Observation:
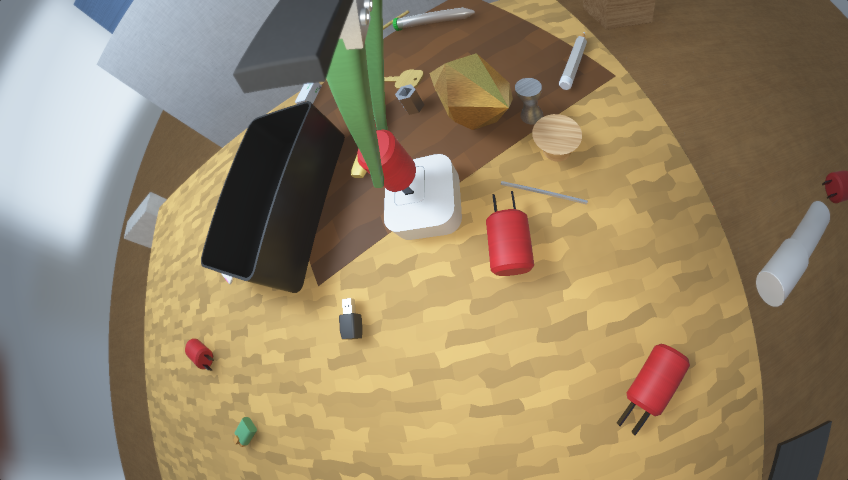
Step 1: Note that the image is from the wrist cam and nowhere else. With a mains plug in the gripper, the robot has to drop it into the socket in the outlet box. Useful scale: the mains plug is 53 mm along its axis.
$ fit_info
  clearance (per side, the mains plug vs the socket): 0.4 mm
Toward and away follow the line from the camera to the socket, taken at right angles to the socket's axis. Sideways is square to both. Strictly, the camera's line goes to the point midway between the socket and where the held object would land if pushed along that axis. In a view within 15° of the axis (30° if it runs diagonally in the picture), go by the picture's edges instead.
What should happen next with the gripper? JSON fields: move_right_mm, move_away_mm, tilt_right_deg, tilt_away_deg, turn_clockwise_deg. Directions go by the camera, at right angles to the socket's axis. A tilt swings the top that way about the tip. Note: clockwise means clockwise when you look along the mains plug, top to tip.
{"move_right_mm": 0.0, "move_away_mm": -0.1, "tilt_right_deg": 0, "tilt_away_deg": 2, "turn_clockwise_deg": -1}
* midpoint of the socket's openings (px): [409, 185]
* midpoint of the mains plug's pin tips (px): [409, 184]
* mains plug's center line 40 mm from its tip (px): [383, 157]
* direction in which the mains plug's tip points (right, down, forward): [0.35, 0.27, 0.90]
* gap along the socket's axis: 1.0 mm
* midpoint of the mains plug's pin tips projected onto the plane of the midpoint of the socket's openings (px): [409, 185]
